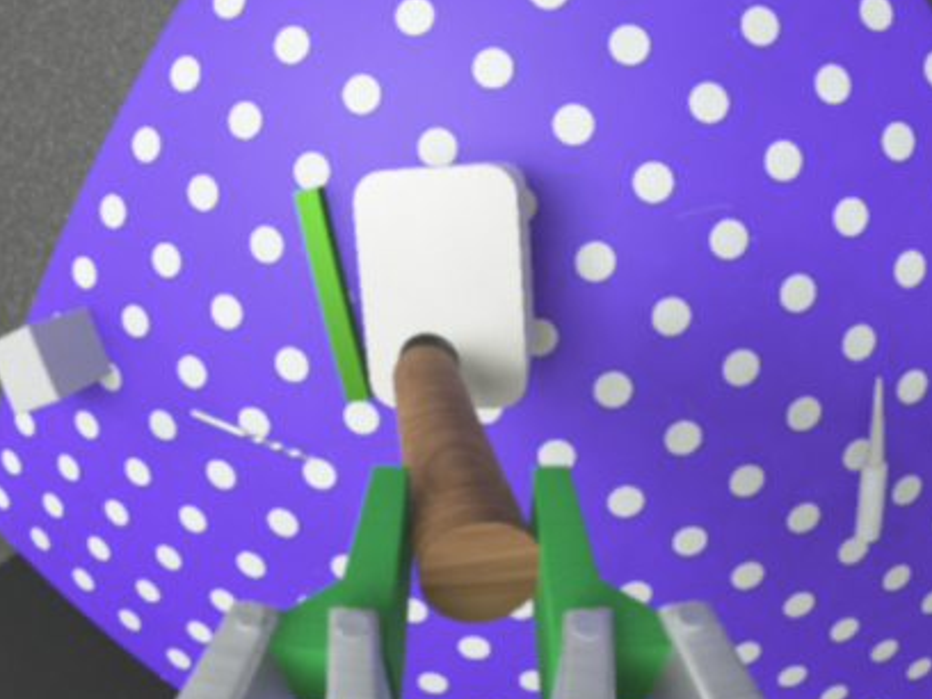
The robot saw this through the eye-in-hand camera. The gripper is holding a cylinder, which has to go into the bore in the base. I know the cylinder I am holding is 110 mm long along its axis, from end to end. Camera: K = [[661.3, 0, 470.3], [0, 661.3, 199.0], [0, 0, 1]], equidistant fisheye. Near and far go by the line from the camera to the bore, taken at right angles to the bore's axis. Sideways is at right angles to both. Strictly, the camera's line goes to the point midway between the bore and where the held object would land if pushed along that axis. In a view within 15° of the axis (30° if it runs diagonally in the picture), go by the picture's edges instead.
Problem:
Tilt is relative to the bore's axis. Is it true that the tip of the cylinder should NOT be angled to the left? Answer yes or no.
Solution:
yes

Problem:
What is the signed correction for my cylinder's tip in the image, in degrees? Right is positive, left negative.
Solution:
13°

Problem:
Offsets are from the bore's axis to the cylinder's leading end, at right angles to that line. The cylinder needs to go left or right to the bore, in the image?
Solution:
Left

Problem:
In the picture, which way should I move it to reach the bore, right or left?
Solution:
left

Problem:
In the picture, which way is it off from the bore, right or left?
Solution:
right

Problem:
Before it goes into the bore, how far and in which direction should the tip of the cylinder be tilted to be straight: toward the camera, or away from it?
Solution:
11° toward the camera

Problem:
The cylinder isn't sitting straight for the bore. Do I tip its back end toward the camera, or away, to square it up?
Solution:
Away

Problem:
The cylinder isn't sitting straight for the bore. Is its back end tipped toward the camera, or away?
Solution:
Toward
